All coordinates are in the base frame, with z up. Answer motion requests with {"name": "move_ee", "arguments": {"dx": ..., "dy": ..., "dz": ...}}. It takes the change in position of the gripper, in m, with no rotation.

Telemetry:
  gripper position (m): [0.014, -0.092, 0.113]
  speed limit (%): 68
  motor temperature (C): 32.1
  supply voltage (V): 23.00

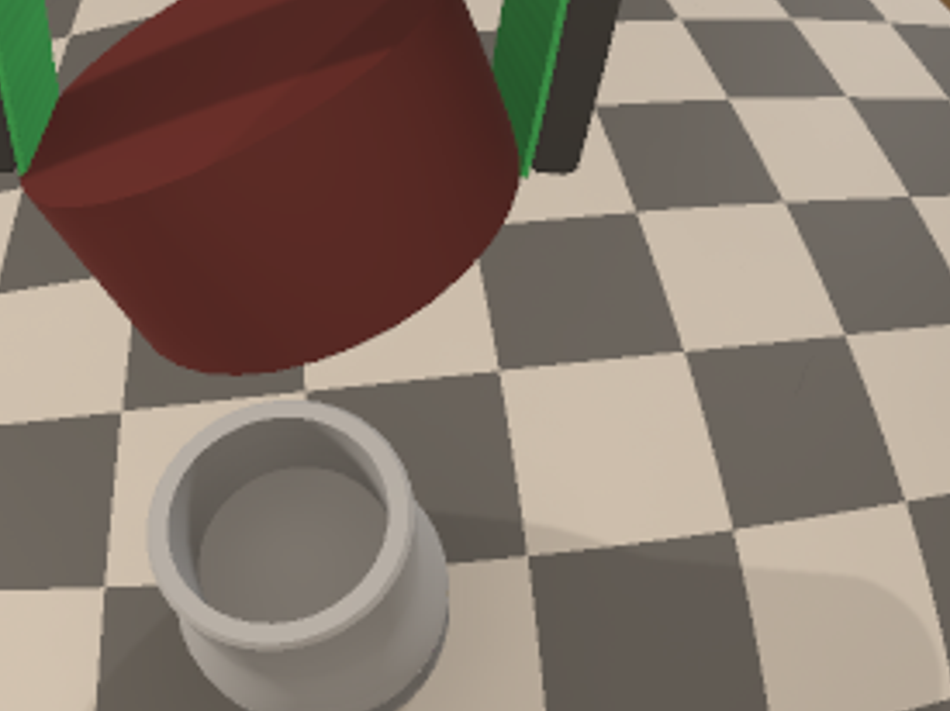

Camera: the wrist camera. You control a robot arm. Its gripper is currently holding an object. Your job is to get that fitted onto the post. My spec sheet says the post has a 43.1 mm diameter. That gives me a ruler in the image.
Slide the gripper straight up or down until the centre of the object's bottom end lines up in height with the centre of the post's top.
{"name": "move_ee", "arguments": {"dx": 0.000, "dy": 0.000, "dz": -0.049}}
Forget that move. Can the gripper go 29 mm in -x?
{"name": "move_ee", "arguments": {"dx": -0.029, "dy": 0.000, "dz": 0.000}}
